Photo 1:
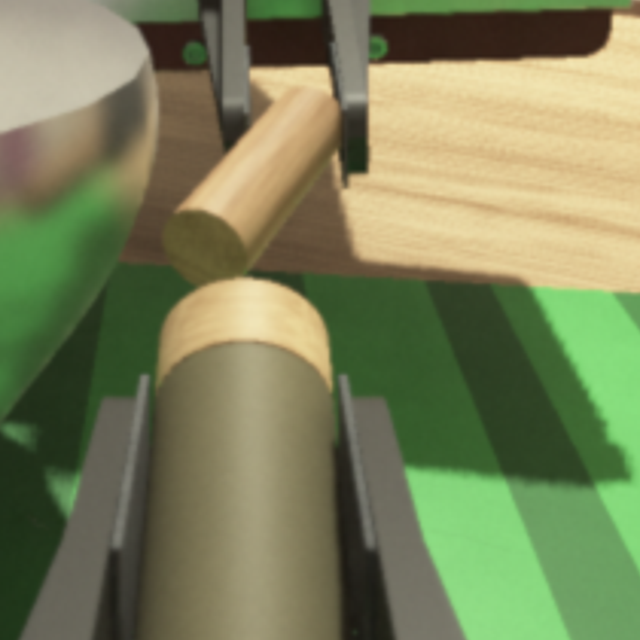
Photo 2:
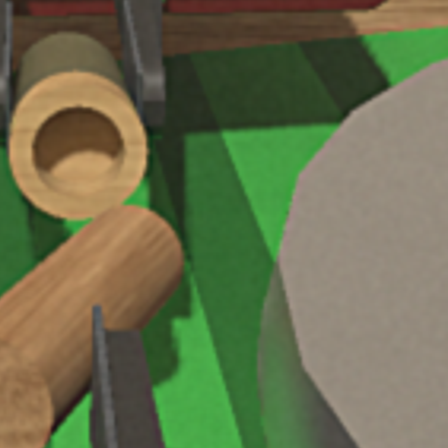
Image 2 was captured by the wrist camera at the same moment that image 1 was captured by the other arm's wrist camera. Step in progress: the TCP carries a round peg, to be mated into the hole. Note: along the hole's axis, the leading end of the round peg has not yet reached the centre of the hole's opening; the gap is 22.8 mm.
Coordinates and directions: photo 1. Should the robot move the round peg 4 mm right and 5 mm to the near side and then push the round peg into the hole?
Not yet. Swing the round peg's rear end 24 degrees left, pivoting on its leading end. Then make that move, and guide it straight in.
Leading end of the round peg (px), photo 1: [204, 249]
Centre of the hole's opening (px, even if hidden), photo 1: [243, 347]
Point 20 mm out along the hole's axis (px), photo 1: [243, 225]
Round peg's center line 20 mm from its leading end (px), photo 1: [272, 168]
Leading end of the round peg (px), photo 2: [132, 256]
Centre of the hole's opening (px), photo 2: [78, 152]
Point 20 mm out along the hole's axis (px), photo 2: [85, 198]
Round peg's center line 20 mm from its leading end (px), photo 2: [55, 333]
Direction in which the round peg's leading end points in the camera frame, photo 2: [0.39, -0.10, 0.92]
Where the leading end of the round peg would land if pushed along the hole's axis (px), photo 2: [117, 195]
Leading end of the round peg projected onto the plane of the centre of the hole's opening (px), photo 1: [197, 389]
